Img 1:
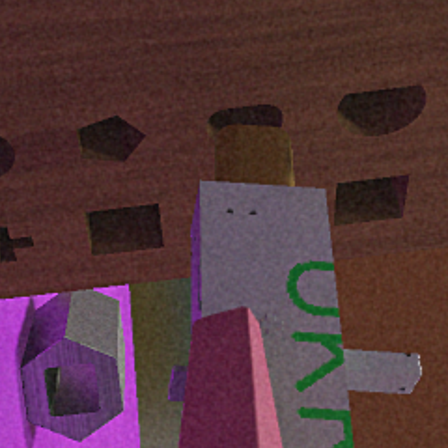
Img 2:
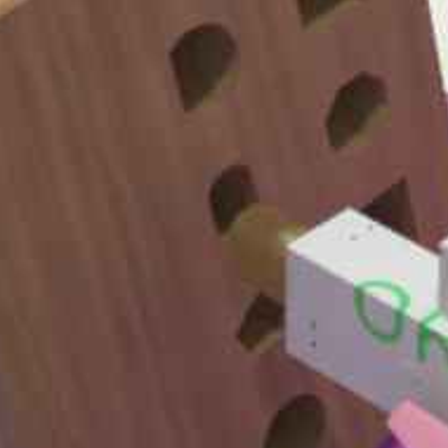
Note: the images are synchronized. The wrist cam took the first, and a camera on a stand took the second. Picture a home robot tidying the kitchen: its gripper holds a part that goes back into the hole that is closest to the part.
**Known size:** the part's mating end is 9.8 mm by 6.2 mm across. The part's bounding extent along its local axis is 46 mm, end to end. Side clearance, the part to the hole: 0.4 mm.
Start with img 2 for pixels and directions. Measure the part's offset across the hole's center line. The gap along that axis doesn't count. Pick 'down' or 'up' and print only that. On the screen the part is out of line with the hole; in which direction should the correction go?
up
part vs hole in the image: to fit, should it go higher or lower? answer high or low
high
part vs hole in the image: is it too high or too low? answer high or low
low
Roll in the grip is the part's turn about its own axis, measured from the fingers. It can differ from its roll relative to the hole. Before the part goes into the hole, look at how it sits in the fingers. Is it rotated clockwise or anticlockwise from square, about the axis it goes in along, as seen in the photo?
It's rotated clockwise from square.
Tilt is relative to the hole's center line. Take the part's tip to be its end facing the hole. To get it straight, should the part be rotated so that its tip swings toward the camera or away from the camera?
Away from the camera
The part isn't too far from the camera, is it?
No, it isn't.
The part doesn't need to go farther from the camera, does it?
Yes, it does.
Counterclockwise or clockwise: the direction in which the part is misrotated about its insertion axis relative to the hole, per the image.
clockwise
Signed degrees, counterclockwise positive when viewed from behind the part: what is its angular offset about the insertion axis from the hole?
-9
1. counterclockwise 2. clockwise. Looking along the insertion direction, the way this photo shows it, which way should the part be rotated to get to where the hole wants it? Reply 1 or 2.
1
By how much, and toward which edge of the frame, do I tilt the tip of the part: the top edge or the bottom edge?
3° toward the bottom edge
